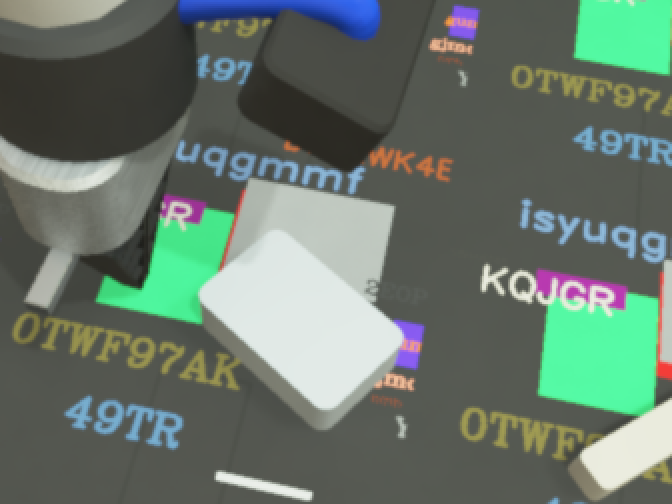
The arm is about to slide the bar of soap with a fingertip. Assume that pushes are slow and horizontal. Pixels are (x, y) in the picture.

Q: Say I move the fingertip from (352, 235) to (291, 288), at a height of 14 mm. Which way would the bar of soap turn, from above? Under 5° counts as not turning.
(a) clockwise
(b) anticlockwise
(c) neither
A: b
